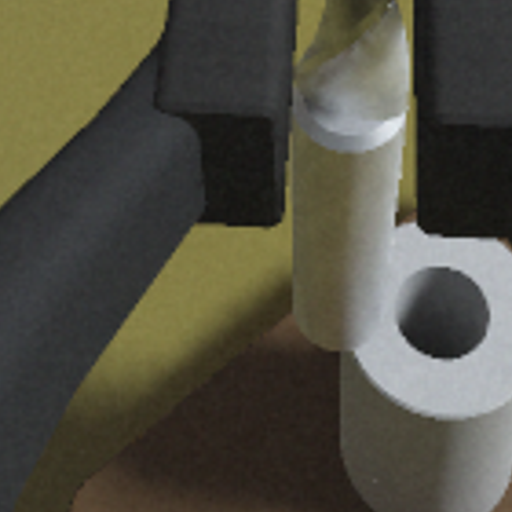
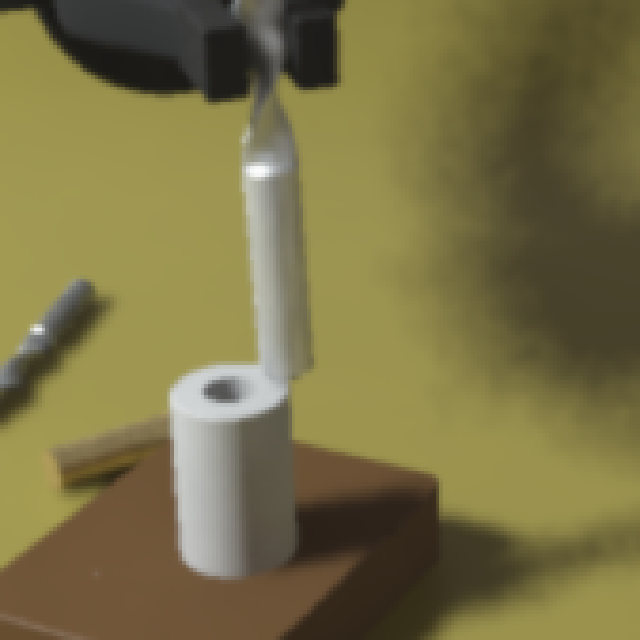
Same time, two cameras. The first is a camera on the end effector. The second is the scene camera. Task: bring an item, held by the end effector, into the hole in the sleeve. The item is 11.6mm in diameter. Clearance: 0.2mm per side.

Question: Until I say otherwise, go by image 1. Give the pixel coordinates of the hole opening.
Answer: x=441, y=311
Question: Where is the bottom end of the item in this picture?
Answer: x=338, y=307
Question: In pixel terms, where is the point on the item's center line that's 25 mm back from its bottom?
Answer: x=343, y=209
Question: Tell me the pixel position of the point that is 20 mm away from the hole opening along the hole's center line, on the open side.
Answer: x=451, y=229
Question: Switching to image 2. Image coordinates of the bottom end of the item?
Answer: x=287, y=371
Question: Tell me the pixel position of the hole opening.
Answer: x=230, y=390
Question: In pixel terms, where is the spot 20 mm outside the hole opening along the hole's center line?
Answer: x=225, y=305
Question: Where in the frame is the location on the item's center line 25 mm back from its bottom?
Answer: x=278, y=264
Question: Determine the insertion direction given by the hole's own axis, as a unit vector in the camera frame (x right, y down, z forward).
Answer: [0.01, 0.94, 0.34]
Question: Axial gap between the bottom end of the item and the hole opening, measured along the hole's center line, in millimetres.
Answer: 2 mm
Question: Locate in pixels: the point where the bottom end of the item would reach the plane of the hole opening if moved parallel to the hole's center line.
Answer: x=287, y=377
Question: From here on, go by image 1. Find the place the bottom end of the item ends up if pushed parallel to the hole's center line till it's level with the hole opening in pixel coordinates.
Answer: x=338, y=313
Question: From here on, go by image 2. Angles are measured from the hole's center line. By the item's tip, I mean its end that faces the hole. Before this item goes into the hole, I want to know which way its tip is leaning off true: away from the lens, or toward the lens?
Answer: Toward the lens
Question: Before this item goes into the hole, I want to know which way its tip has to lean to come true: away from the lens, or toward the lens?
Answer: Away from the lens
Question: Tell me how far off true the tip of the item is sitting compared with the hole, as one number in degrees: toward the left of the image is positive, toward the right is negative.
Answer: -1.6°
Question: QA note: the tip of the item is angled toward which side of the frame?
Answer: Right
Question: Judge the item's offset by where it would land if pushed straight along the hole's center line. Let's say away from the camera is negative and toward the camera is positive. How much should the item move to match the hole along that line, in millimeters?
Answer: +4 mm
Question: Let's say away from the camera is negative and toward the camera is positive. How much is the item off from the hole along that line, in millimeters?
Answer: -4 mm
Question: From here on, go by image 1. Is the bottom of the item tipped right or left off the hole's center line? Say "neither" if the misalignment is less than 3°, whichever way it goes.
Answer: neither
